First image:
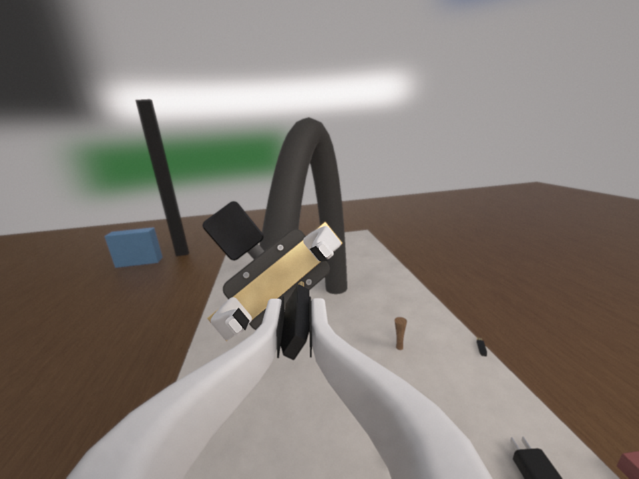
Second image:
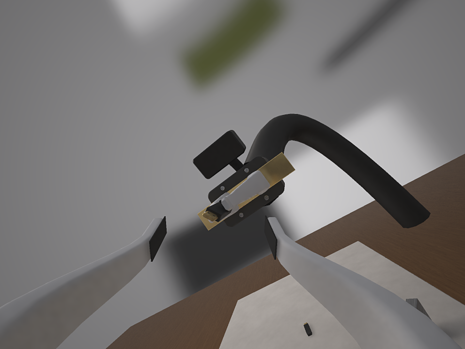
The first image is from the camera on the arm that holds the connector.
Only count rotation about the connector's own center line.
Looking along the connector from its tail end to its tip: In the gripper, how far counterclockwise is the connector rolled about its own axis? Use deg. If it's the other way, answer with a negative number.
-30.3
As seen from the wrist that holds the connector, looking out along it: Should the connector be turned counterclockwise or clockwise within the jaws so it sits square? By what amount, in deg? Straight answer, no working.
counterclockwise, 30.3°
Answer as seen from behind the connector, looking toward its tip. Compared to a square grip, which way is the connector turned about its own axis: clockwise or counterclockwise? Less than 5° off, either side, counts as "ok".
clockwise
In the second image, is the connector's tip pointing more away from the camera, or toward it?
toward
